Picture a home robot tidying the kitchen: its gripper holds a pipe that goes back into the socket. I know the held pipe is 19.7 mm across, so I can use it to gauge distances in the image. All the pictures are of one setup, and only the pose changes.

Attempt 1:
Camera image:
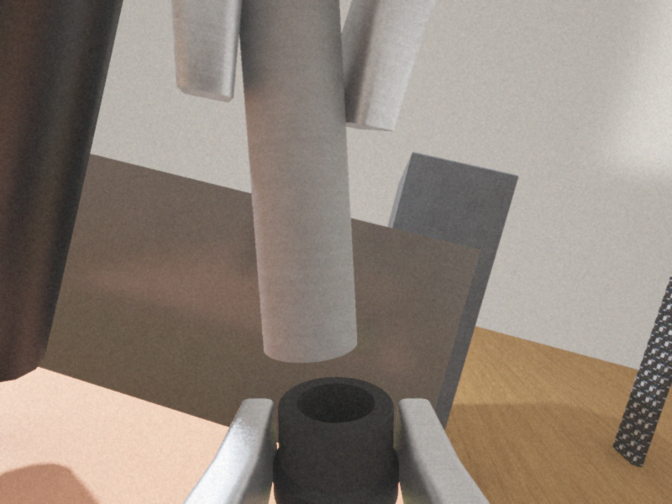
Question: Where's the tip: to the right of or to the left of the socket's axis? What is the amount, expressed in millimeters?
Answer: 5.8 mm left

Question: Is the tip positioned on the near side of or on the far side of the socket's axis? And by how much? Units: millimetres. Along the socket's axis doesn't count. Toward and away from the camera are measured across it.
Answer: 14.5 mm to the near side

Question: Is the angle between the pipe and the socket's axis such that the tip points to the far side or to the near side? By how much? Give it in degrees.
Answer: 0°

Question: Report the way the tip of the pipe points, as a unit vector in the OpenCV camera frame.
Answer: [0.06, 0.99, 0.10]

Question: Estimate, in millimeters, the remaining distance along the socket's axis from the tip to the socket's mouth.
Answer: 20.3 mm

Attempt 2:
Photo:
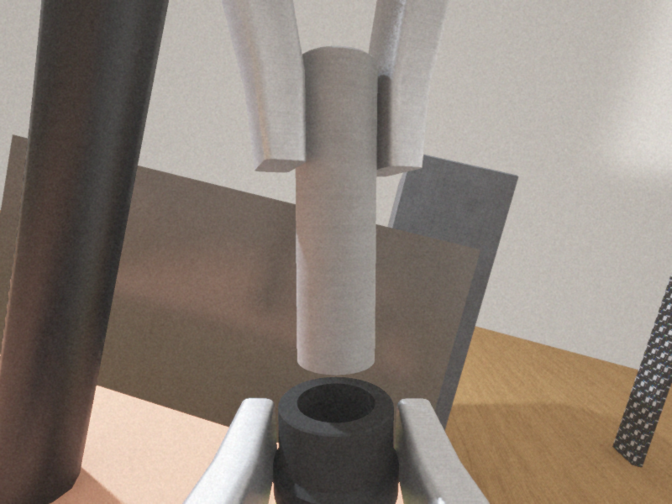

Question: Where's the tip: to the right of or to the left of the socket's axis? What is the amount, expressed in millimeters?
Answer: 0.0 mm

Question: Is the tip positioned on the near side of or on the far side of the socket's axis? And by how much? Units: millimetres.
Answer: 0.0 mm

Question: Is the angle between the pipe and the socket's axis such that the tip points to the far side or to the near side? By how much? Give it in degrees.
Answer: 0°

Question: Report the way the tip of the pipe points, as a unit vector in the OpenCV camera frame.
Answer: [0.00, 1.00, 0.09]

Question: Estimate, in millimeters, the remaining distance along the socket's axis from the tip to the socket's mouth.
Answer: 11.3 mm

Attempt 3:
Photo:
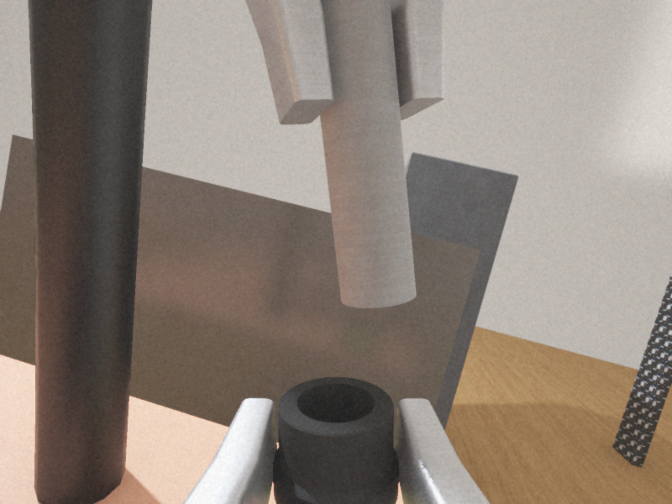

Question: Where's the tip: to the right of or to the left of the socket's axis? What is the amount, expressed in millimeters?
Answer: 10.9 mm right

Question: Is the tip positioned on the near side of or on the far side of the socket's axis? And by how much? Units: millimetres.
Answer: 5.5 mm to the far side

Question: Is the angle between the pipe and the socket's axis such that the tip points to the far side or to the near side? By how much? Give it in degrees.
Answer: 2° to the far side

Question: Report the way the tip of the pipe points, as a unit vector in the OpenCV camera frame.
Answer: [0.11, 0.99, 0.12]

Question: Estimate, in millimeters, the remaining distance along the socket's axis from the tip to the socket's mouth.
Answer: 26.2 mm

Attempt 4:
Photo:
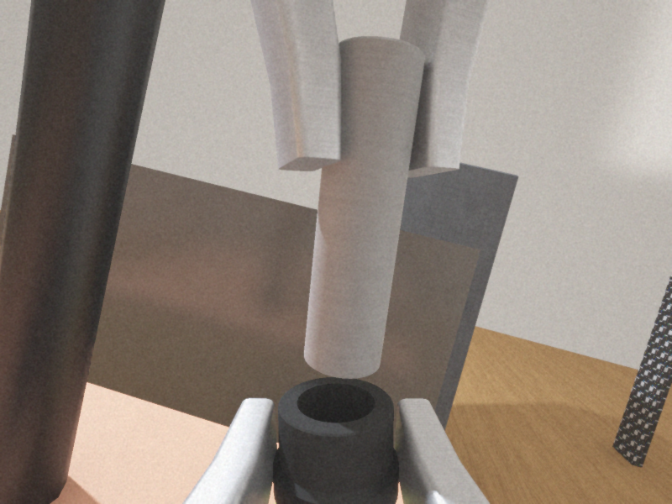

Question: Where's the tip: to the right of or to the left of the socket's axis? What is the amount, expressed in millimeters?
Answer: 1.6 mm right

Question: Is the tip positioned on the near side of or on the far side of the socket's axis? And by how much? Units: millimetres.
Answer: 0.9 mm to the far side

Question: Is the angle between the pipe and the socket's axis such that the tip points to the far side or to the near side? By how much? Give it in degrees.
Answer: 7° to the far side

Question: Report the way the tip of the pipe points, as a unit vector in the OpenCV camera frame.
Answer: [-0.11, 0.97, 0.22]

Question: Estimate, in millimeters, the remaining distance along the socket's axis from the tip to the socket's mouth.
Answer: 11.4 mm

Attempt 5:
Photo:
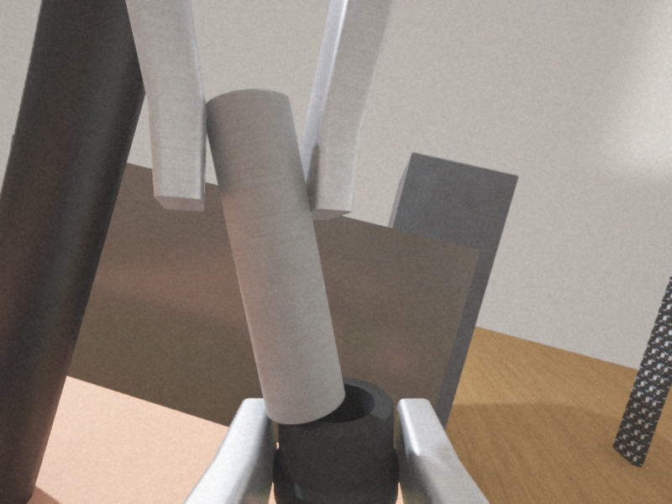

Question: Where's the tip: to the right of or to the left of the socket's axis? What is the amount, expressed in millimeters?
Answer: 7.6 mm left

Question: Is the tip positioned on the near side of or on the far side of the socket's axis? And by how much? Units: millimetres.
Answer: 3.0 mm to the near side

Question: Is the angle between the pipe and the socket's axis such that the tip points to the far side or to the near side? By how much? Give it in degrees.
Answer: 1° to the far side

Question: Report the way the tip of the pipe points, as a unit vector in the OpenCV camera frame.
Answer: [0.18, 0.98, 0.11]

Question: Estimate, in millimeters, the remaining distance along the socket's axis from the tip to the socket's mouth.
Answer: 1.9 mm

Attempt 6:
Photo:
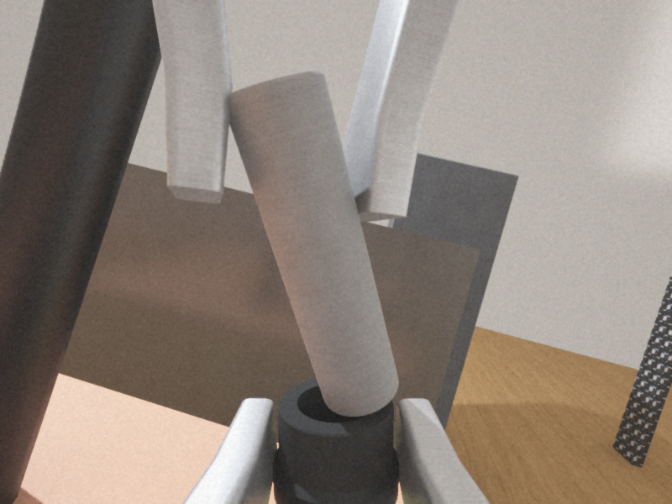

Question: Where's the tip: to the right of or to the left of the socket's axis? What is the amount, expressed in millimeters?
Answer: 6.2 mm right

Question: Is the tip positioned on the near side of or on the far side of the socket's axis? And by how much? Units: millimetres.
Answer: 0.3 mm to the near side

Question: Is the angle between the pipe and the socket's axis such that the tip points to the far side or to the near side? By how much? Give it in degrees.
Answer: 16° to the far side

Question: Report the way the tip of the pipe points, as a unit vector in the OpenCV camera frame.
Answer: [0.25, 0.90, 0.35]

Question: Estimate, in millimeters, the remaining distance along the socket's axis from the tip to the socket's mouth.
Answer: 4.4 mm

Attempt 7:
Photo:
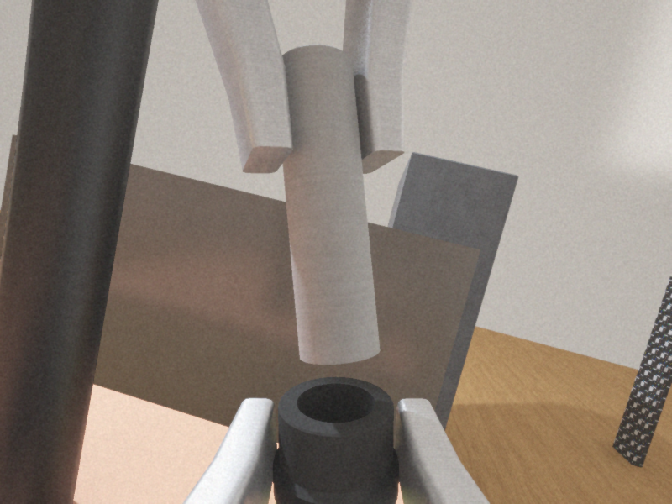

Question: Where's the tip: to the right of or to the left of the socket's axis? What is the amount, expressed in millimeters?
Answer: 1.0 mm right

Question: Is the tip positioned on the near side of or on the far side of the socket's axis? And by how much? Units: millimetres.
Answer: 3.2 mm to the near side

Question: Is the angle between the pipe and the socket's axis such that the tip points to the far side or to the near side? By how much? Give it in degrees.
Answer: 7° to the near side

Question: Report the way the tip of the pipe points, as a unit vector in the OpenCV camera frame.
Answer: [0.09, 1.00, -0.03]

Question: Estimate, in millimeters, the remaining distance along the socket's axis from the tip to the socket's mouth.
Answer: 14.0 mm

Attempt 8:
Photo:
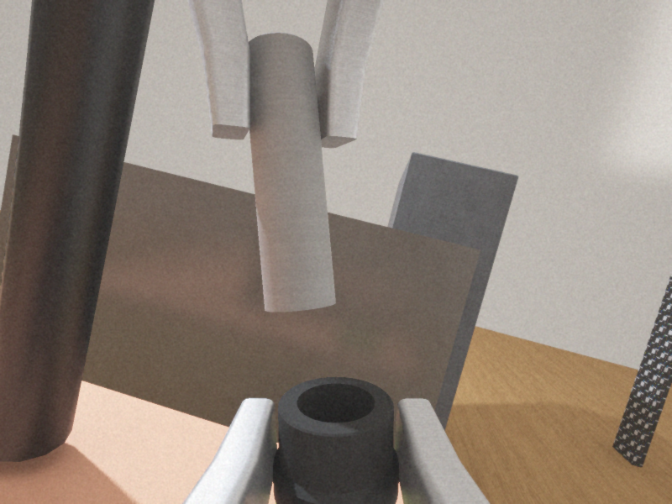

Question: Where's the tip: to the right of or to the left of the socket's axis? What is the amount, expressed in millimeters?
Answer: 9.3 mm left

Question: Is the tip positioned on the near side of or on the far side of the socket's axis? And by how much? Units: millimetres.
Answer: 10.3 mm to the far side

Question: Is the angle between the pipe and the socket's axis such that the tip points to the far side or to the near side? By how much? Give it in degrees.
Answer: 7° to the near side

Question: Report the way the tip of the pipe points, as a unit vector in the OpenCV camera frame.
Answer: [0.09, 1.00, -0.02]

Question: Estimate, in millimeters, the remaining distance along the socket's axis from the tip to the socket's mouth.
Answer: 22.6 mm
